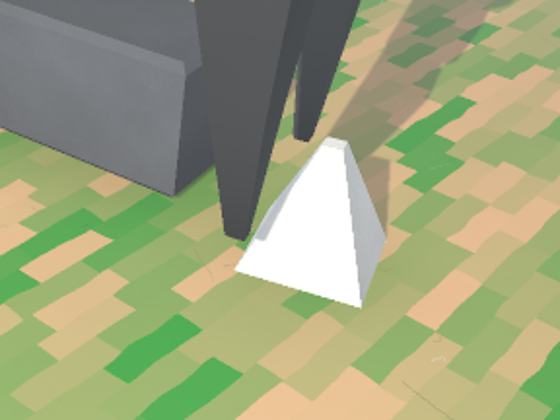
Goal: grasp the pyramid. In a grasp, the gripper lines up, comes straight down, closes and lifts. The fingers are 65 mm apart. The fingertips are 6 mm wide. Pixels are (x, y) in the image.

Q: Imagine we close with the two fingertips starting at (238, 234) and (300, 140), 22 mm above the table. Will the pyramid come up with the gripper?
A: No
